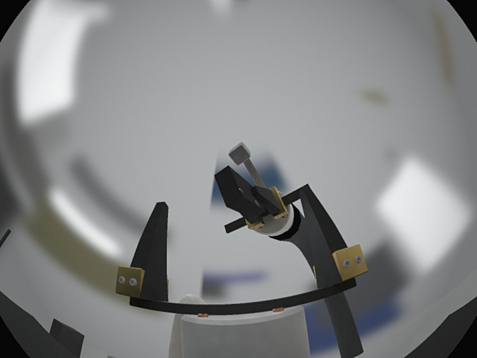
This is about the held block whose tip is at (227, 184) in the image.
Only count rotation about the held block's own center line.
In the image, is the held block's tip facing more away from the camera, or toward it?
Toward
